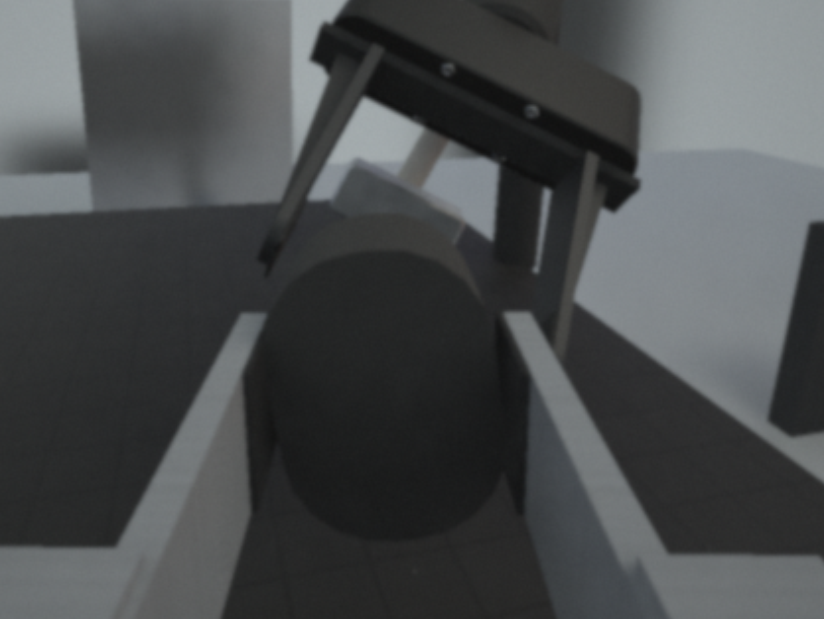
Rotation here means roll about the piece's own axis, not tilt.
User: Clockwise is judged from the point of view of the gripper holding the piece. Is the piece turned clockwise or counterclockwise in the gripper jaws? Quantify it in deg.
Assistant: Counterclockwise, 8°
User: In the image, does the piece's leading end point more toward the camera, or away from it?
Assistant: Away
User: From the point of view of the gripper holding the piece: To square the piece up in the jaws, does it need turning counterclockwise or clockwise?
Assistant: Clockwise
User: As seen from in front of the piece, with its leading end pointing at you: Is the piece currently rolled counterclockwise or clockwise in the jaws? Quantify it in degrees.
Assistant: Clockwise, 8°
